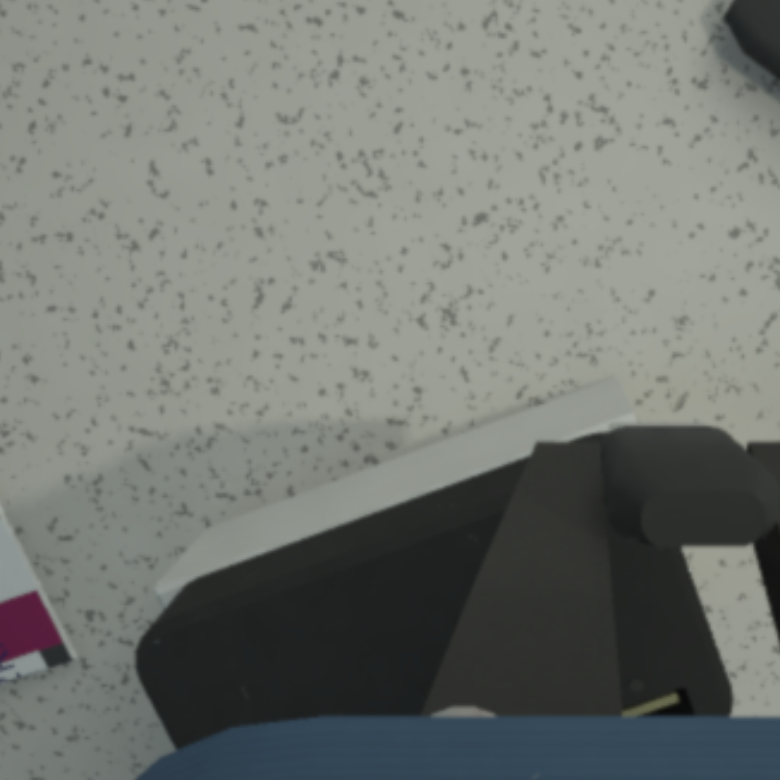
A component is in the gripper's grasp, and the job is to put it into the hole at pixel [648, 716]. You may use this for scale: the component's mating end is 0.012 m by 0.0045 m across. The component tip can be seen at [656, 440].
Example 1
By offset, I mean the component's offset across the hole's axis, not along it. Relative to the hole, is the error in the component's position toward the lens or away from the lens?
Toward the lens
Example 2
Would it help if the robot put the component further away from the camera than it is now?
Yes
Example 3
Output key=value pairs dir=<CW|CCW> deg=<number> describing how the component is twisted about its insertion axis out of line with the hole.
dir=CW deg=20
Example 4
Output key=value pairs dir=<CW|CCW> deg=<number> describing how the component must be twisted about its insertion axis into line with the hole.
dir=CCW deg=20
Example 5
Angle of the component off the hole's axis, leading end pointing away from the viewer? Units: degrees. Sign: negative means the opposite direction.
5
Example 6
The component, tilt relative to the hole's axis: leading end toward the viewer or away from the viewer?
Away
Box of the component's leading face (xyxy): [608, 422, 705, 458]
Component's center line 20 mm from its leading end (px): [674, 471]
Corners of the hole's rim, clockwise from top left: [600, 715], [684, 686], [696, 717], [613, 745]
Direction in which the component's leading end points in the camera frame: [0.00, -0.17, 0.99]
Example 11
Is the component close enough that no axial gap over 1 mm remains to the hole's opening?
No
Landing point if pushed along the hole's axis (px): [647, 423]
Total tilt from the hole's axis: 5 degrees
